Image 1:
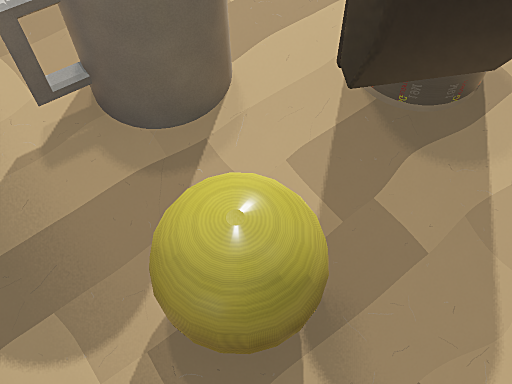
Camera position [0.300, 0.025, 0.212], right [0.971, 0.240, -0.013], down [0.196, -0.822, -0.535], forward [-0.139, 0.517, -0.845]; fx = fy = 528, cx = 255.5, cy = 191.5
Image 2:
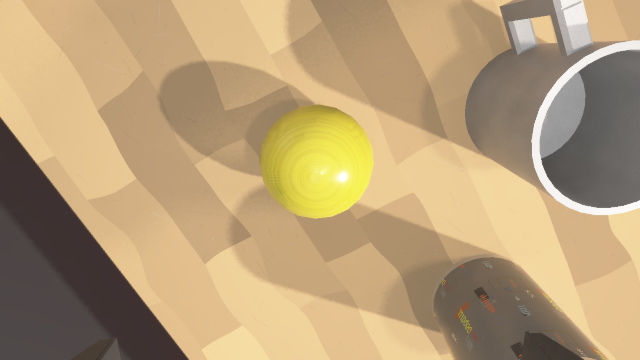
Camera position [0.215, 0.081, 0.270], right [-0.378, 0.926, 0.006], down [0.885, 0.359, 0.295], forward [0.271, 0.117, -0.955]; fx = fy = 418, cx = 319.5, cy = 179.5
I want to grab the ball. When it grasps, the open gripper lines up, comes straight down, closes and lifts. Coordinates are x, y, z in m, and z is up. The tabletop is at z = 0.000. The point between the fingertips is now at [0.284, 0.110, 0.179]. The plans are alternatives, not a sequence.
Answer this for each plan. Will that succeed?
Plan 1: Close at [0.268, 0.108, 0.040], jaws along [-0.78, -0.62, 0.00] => Yes.
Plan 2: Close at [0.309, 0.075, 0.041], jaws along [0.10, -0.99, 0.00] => No.
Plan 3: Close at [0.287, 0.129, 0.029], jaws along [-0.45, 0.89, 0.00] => No.
